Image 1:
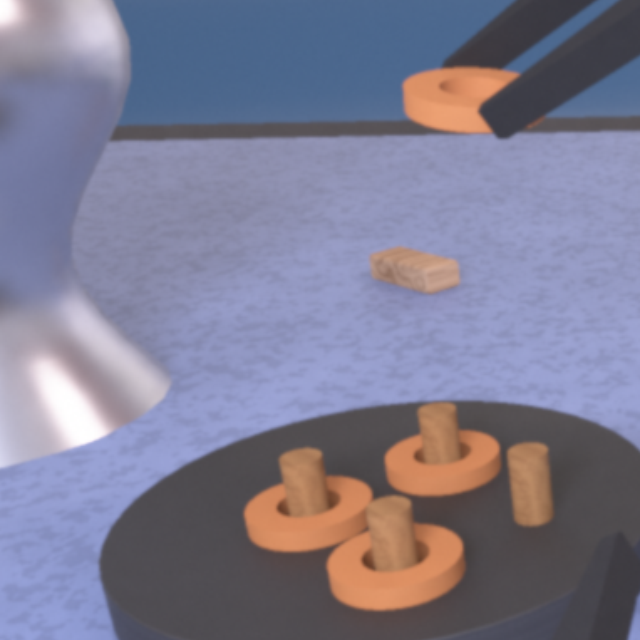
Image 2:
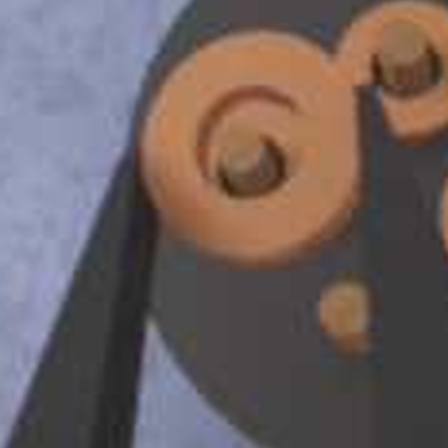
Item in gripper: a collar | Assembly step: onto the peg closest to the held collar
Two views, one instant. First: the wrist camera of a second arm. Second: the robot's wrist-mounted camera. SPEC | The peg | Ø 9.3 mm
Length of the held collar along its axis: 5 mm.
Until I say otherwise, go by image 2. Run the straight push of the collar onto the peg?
Not yet. Tilt the collar's tail end 8 degrees to the right and 3 degrees toward the top of the picture, pivoting on its bottom. Shift the collar 0.4 cm toward the bottom of the picture. Then guide it straight on.
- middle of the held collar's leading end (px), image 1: (476, 112)
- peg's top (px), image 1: (527, 451)
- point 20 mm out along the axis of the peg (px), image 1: (519, 371)
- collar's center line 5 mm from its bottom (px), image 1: (475, 88)
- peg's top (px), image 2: (345, 308)
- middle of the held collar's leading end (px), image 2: (262, 152)
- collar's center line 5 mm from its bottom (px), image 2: (250, 142)
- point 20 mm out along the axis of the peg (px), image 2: (329, 283)
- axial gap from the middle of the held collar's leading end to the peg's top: 7.8 cm
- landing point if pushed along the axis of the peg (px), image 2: (341, 288)
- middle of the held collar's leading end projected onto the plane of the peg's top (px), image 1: (512, 453)
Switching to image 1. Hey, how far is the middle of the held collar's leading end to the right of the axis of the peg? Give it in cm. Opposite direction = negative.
-0.4
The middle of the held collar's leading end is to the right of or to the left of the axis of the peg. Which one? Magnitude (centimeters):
left, 0.4 cm
